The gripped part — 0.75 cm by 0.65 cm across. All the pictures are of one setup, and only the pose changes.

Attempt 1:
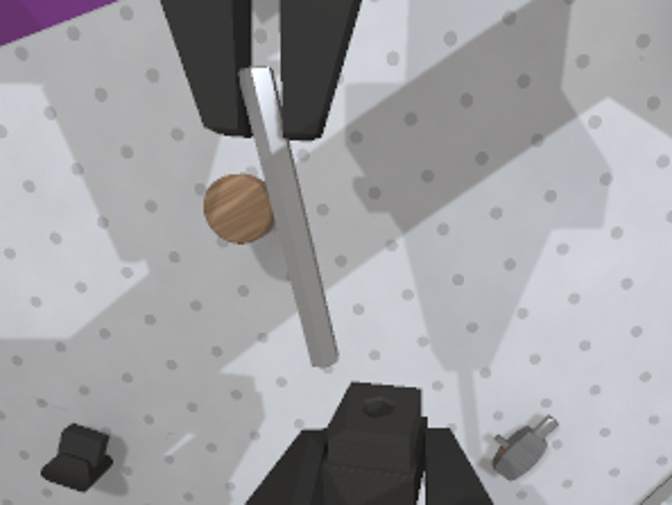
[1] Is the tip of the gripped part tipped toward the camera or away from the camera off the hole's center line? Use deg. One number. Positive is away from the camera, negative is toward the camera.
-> -3

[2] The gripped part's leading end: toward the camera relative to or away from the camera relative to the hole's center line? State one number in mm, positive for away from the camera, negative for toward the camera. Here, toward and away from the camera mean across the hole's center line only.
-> 4.2
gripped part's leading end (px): (325, 361)
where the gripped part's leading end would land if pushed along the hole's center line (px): (328, 400)

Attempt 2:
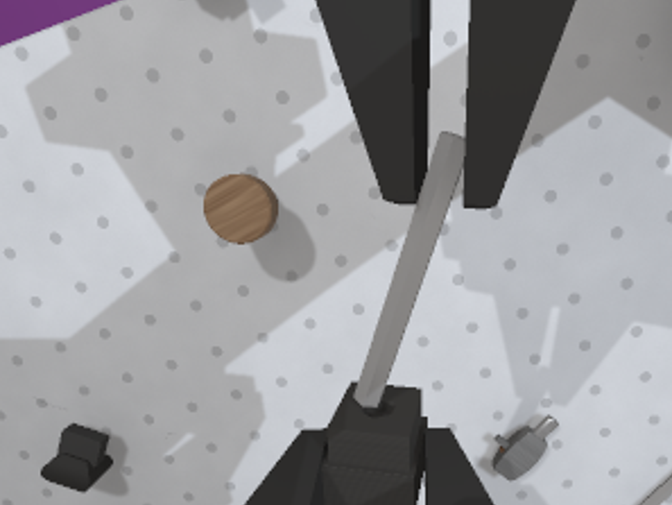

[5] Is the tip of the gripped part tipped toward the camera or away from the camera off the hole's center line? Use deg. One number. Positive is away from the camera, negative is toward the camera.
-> 3

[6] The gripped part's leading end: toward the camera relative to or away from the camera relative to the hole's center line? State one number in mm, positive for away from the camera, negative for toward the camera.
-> 1.8
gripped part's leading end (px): (366, 399)
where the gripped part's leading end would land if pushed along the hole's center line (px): (366, 403)

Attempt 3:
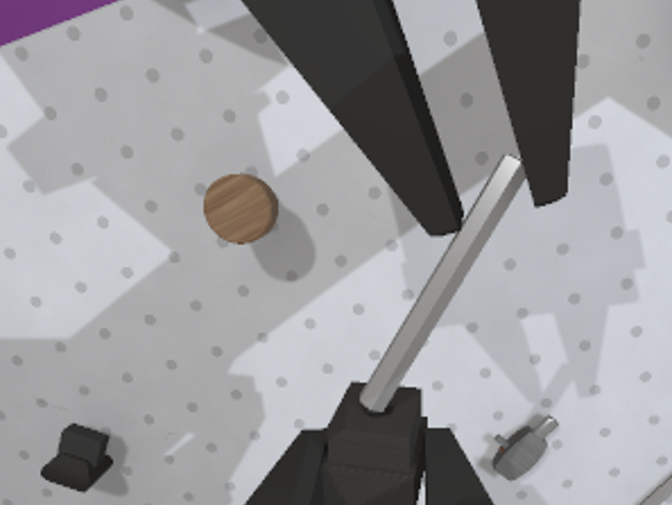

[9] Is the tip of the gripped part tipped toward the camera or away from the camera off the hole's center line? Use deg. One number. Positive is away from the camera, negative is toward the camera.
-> -5

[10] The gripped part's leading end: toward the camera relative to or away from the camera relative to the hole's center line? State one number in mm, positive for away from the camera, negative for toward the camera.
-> -1.3
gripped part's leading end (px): (370, 404)
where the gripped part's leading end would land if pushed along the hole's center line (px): (370, 410)

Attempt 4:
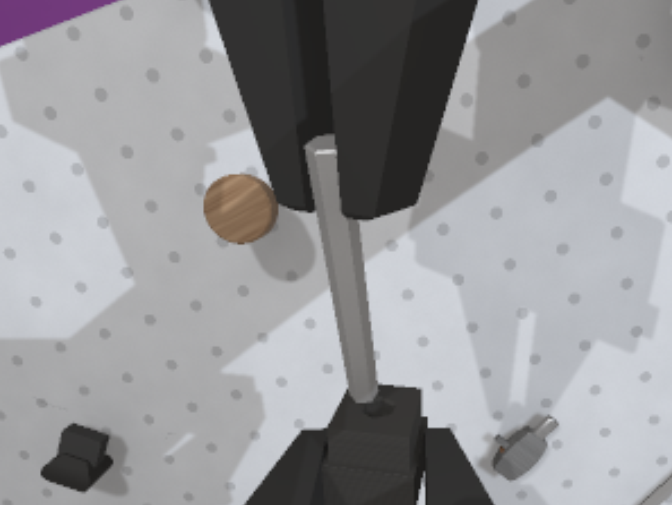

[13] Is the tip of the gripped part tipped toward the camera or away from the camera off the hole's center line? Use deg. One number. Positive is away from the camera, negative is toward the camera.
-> 21

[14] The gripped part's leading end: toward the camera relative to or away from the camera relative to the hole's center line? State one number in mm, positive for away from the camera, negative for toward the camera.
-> 2.8
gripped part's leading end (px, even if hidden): (364, 393)
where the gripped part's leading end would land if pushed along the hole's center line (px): (364, 401)

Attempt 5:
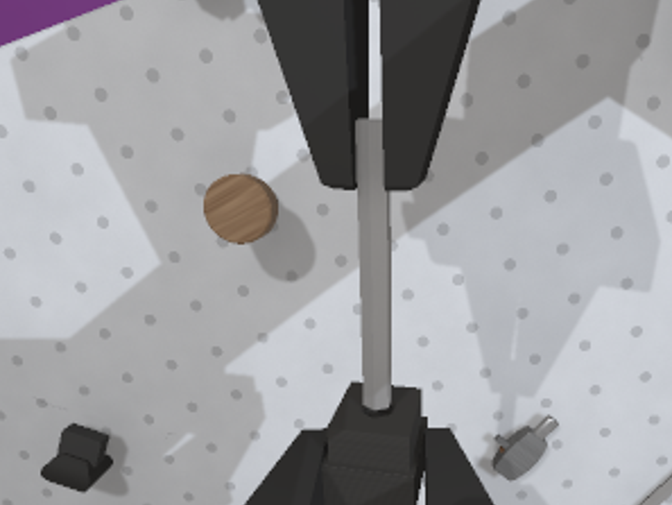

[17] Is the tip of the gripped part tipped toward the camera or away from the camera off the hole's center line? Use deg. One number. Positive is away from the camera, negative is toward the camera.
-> 0

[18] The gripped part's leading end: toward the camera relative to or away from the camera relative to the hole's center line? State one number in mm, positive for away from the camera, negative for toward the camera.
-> 0.0
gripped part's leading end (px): (377, 403)
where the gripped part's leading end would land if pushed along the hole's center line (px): (377, 406)

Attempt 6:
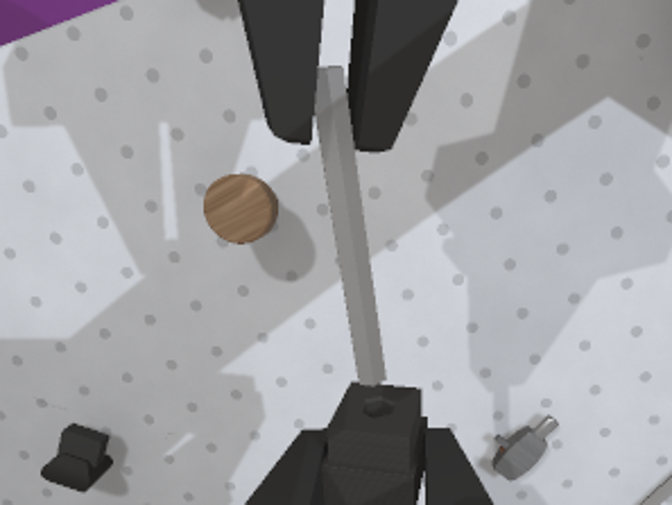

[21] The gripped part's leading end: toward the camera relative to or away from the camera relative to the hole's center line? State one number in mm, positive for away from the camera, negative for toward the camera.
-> -4.0
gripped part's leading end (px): (372, 379)
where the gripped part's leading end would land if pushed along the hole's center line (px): (372, 416)

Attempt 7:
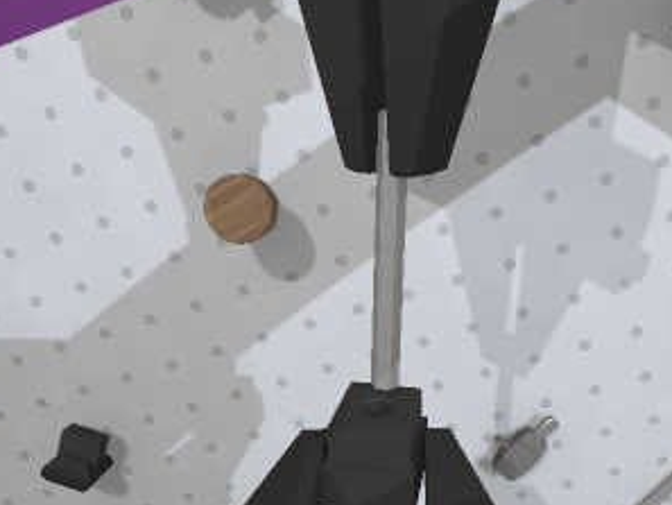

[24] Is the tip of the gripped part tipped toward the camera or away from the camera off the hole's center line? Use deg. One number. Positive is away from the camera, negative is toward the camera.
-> -8

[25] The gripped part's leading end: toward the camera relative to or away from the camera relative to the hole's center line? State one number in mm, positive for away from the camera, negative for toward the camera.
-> 4.8
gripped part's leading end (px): (384, 385)
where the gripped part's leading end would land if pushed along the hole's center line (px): (384, 396)

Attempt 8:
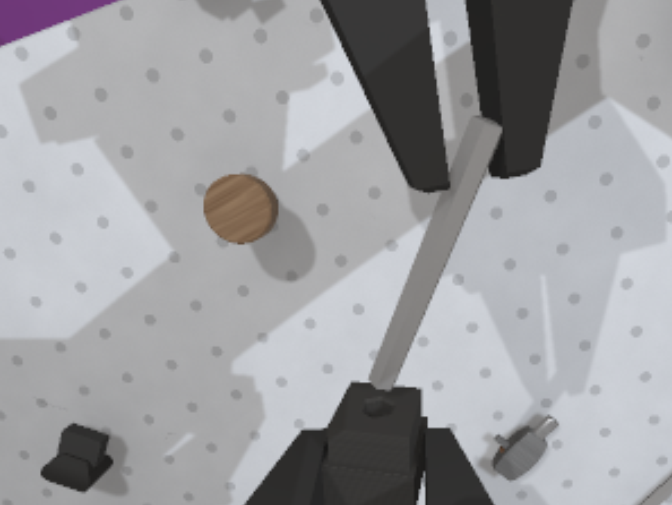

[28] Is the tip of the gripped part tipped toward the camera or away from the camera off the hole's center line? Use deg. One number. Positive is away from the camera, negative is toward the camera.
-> 10

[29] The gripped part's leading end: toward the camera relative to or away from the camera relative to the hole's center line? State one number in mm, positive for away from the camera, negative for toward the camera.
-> 3.2
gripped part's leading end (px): (381, 382)
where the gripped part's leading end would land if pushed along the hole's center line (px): (381, 399)
